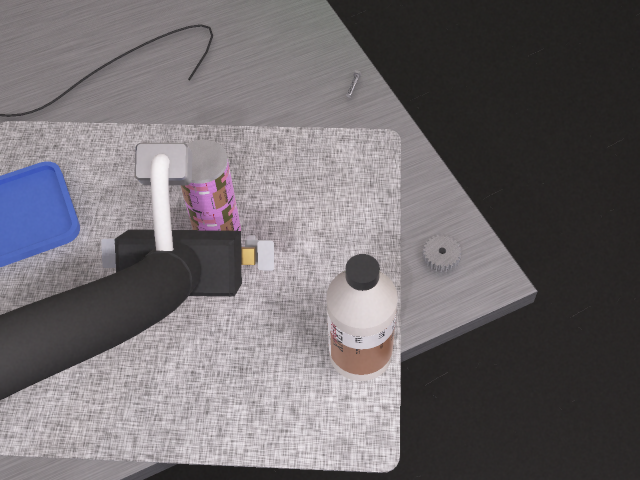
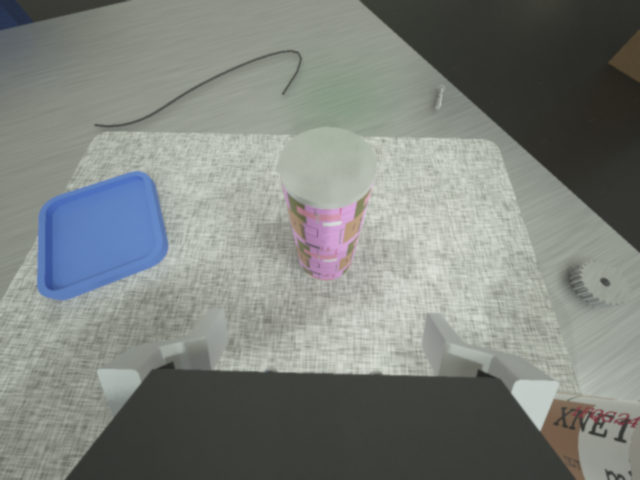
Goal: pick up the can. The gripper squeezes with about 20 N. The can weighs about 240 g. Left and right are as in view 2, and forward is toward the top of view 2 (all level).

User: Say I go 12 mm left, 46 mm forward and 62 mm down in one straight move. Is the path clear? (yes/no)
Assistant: yes
